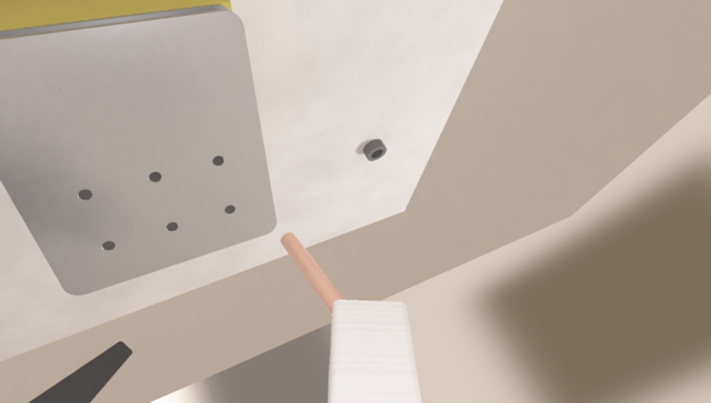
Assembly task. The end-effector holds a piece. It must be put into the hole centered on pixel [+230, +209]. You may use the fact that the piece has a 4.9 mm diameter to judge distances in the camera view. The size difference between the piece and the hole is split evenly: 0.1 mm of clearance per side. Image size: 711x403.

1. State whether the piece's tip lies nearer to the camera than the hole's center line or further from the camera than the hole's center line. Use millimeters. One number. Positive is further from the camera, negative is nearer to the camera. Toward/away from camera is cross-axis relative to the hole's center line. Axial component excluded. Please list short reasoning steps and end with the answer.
Tip at [287, 238], hole at [230, 209]
Gap along the axis ≈ 81.7 mm
Pushed straight in, it lands at [222, 137]
Its miss has a component of 67.8 px nearer to the camera
Scale that way ≈ 1.88 px/mm
Offset = 67.8 / 1.88 = 36.1 mm
Answer: -36.1
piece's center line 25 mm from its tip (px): [324, 288]
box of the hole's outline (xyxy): [224, 205, 235, 214]
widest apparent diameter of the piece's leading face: 16 px
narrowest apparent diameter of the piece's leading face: 12 px
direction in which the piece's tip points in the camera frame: [-0.50, -0.47, 0.73]
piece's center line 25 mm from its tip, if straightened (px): [320, 290]
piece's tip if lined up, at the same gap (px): [289, 326]
